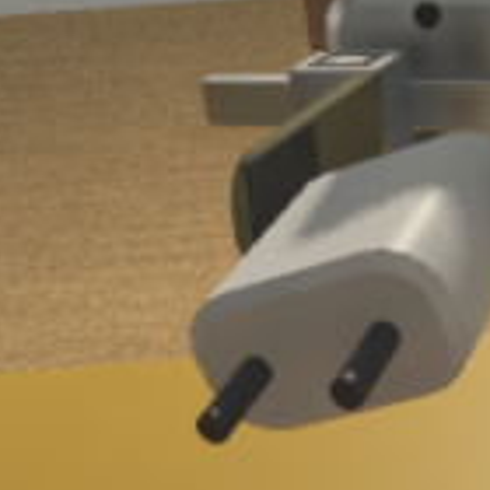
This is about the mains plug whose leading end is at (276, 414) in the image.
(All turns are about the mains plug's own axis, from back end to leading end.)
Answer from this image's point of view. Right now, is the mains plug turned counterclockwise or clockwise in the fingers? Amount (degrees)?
Counterclockwise, 17.7°
